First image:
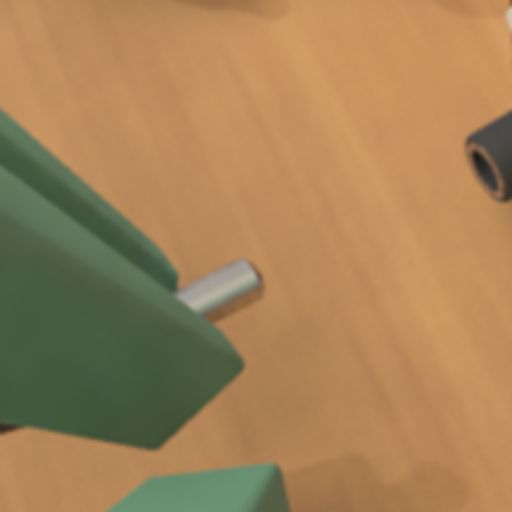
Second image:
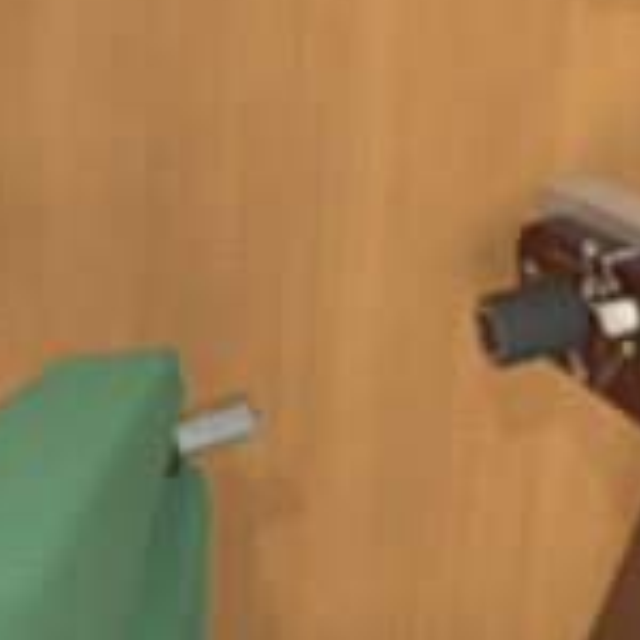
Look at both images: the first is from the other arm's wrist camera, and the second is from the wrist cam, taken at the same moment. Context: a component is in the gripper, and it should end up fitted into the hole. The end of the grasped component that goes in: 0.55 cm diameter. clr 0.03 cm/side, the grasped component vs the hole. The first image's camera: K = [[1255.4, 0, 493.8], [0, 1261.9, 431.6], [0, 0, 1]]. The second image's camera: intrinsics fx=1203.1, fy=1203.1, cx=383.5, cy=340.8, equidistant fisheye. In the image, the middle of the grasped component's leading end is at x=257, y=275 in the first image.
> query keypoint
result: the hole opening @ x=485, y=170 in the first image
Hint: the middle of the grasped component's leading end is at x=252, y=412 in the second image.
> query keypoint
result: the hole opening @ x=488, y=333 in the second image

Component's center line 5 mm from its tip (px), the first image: x=220, y=294
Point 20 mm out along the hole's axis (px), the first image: x=356, y=248
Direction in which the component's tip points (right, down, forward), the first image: [0.81, -0.48, 0.34]
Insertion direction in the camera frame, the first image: [0.81, -0.54, 0.24]
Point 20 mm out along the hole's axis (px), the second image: x=343, y=371
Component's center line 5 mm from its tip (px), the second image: x=213, y=425
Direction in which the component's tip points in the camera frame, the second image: [0.89, -0.27, 0.37]
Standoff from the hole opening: 33.2 mm
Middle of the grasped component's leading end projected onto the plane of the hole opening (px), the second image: x=506, y=345
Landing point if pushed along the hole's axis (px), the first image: x=481, y=140
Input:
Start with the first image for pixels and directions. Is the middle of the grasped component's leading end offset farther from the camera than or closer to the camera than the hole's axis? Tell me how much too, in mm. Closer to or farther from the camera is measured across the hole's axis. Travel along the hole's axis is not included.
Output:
Closer, 4.3 mm
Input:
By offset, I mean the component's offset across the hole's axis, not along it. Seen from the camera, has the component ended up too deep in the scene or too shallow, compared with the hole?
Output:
Too shallow
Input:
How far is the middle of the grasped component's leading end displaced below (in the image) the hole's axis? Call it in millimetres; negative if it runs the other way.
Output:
-3.4
